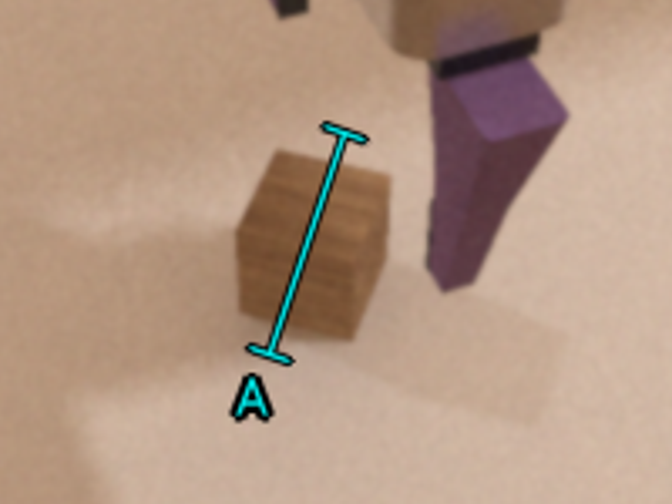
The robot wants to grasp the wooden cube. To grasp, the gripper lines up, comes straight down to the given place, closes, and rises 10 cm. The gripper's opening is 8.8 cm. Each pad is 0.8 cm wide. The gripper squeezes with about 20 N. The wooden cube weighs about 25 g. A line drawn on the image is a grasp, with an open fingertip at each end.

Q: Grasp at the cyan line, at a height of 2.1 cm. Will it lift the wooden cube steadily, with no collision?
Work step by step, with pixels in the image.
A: Open fingertips: [269, 354] and [344, 133]
Way in: clear.
The fingers overlap it by 1.4 cm from their tips.
Width at the pads: 3.4 cm
Once gripped, the pads press on it about 5° from head-on.
Weight: about 25 g
Center of mass: [314, 244], 0.2 cm horizontally from the middle of where it's gripped
The pads can hold that.
Answer: Yes.
